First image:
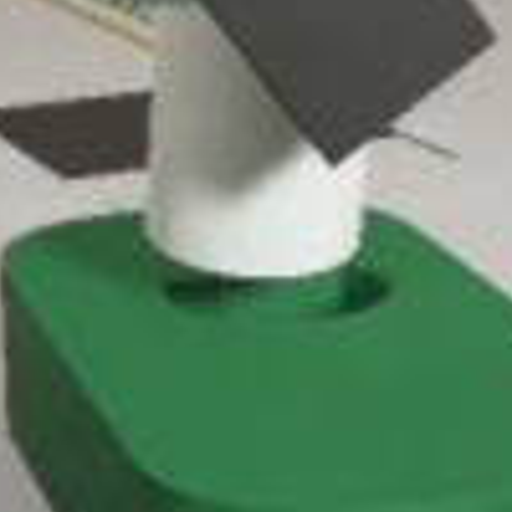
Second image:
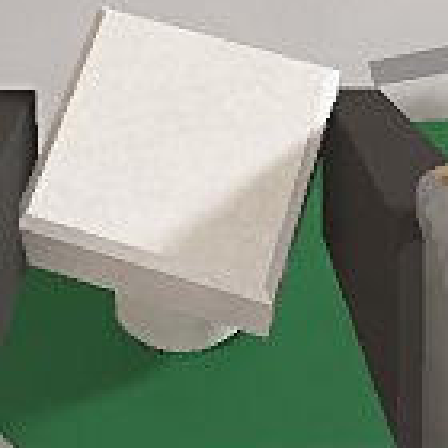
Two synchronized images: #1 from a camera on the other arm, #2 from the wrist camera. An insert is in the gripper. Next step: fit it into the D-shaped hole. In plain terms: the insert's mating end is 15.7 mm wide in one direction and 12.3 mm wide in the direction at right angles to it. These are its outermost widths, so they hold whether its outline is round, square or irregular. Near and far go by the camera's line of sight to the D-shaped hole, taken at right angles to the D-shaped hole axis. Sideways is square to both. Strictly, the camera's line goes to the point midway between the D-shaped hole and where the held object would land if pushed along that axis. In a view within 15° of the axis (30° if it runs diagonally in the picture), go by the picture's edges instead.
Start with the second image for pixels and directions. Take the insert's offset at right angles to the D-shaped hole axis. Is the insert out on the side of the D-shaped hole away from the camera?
No

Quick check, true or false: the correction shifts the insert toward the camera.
False

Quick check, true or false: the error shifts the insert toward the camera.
True

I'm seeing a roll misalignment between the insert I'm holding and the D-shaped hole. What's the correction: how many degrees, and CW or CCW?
18° CCW

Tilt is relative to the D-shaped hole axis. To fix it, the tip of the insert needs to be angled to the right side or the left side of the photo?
It needs to be angled to the right side.

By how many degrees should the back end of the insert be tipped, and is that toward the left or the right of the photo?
9°, toward the left.
